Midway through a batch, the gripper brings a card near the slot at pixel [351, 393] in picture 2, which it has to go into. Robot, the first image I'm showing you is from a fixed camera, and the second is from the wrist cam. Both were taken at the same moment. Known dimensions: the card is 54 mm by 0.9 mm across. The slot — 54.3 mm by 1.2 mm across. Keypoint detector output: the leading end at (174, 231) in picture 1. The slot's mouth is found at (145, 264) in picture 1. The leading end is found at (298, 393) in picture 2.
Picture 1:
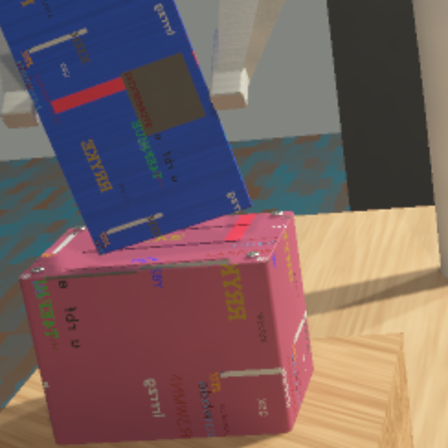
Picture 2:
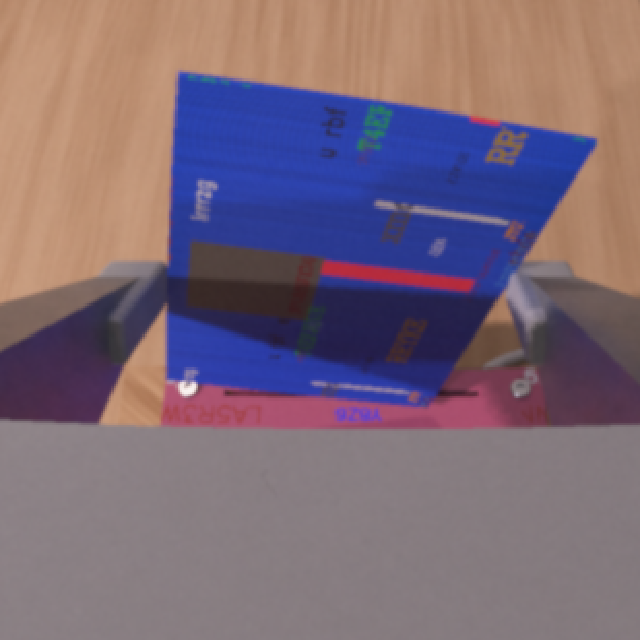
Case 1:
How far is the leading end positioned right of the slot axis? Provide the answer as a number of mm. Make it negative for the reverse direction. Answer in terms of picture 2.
-11

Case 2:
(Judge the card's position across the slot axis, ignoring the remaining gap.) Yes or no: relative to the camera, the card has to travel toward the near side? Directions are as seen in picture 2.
No

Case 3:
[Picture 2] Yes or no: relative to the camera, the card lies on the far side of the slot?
No

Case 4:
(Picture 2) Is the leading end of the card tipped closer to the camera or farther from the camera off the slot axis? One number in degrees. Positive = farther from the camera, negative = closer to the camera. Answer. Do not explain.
3

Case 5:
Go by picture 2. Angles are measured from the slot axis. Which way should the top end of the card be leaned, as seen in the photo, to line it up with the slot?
Left

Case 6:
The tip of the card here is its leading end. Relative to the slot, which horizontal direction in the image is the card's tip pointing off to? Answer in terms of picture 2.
Left
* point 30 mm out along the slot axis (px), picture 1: (128, 172)
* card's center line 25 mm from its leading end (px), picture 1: (144, 157)
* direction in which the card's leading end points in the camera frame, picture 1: [0.33, 0.87, 0.37]
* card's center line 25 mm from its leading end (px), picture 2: (317, 336)
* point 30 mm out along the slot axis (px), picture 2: (344, 322)
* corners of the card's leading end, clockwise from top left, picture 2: (172, 377), (421, 403), (421, 407), (172, 381)
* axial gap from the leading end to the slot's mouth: 9 mm
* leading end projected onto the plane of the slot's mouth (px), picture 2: (302, 411)
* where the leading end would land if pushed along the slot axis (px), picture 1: (179, 258)
